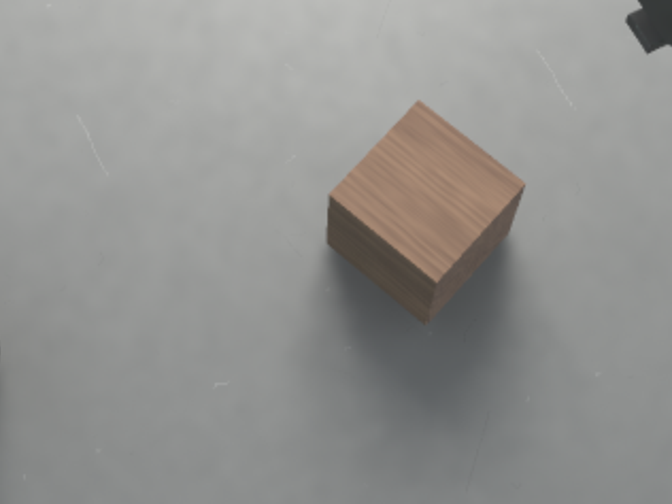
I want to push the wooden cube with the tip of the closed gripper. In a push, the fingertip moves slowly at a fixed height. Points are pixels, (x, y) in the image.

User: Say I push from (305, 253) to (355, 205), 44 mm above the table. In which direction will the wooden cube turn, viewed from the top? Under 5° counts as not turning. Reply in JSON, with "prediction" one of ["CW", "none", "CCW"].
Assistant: {"prediction": "CW"}
